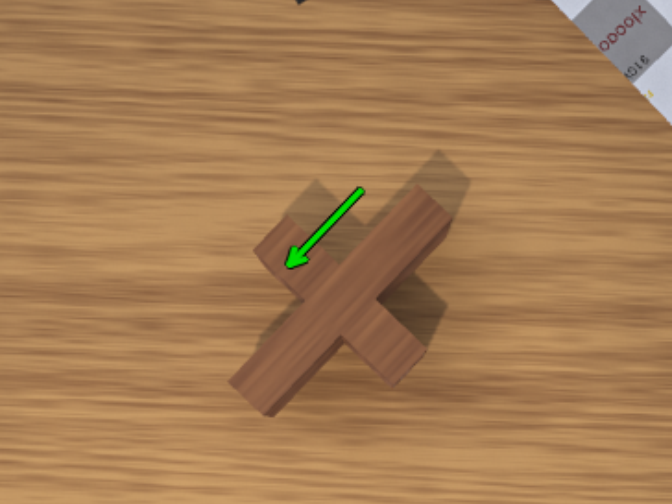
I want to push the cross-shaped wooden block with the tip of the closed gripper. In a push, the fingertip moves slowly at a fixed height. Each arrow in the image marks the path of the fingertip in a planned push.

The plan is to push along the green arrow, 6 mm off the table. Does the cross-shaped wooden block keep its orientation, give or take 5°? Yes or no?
No
